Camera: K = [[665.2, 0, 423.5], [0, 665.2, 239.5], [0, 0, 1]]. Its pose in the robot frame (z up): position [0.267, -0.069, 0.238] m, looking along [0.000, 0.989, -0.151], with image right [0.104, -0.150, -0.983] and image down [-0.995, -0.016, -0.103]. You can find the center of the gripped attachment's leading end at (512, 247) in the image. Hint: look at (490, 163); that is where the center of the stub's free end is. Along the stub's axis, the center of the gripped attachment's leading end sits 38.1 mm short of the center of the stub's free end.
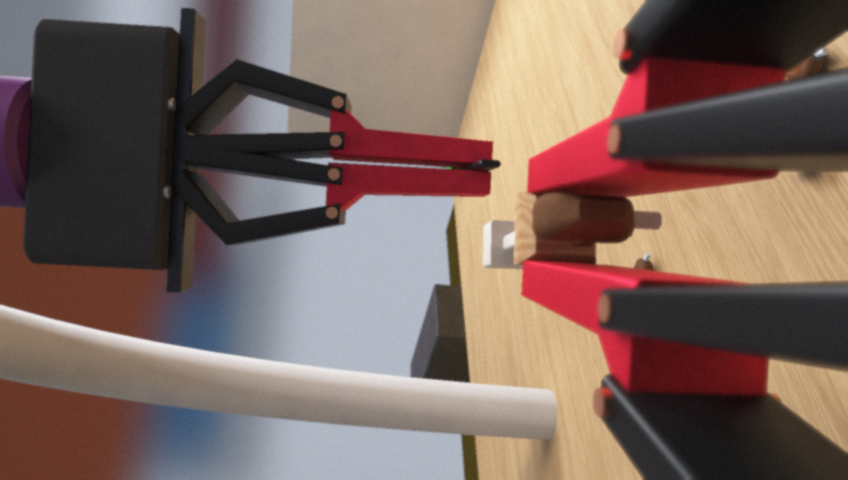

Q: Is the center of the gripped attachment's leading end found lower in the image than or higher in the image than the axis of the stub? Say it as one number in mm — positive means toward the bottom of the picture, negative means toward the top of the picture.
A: 30.6
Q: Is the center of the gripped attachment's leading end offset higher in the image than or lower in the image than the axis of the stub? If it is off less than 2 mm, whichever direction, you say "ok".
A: lower
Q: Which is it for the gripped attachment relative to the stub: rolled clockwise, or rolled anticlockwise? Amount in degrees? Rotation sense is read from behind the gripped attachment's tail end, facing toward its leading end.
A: 0°
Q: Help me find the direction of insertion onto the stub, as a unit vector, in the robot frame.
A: [0.00, 1.00, -0.02]
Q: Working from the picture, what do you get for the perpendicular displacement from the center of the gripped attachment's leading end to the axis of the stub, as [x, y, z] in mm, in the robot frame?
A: [30.6, 0.0, 1.3]
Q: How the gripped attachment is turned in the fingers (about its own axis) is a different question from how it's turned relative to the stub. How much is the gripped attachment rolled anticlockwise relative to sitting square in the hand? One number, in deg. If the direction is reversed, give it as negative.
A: 0
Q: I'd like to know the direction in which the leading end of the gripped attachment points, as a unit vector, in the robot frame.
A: [-0.14, 0.99, -0.02]
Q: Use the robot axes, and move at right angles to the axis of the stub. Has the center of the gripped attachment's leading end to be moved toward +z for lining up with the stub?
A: yes
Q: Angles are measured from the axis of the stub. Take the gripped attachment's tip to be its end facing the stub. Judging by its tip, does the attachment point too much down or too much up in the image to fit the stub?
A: down
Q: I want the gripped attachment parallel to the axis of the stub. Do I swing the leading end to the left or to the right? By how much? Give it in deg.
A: 0°
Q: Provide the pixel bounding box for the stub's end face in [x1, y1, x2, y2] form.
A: [481, 160, 499, 165]
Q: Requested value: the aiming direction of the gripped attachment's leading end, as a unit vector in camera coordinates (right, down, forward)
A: [-0.14, 0.12, 0.98]
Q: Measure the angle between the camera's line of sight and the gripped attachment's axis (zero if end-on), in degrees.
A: 17°
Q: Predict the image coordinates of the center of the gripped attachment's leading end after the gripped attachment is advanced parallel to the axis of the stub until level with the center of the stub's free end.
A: (485, 244)
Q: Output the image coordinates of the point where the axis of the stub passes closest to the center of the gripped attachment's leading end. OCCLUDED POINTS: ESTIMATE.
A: (518, 151)
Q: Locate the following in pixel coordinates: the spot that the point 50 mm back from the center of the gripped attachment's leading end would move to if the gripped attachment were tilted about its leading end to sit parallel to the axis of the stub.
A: (567, 252)
